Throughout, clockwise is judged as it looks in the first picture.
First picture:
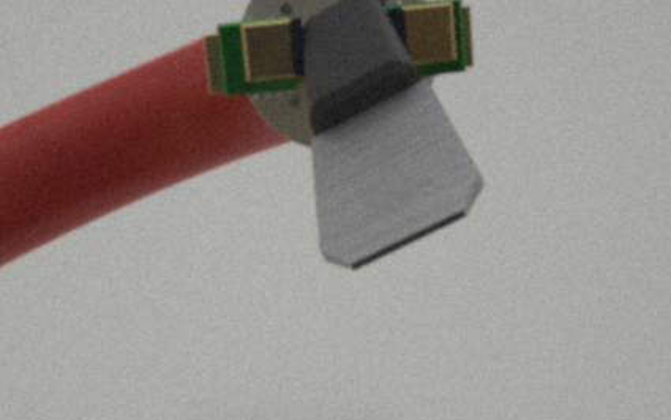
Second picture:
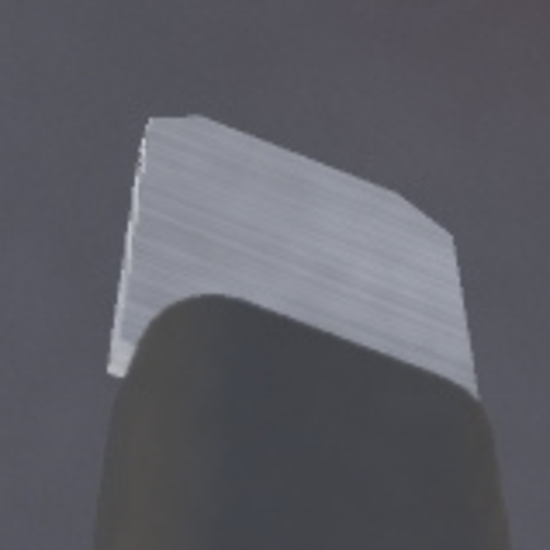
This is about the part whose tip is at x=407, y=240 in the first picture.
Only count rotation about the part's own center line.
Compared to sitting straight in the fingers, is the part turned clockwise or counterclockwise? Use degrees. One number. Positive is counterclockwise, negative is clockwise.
23

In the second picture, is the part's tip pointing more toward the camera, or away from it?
Away
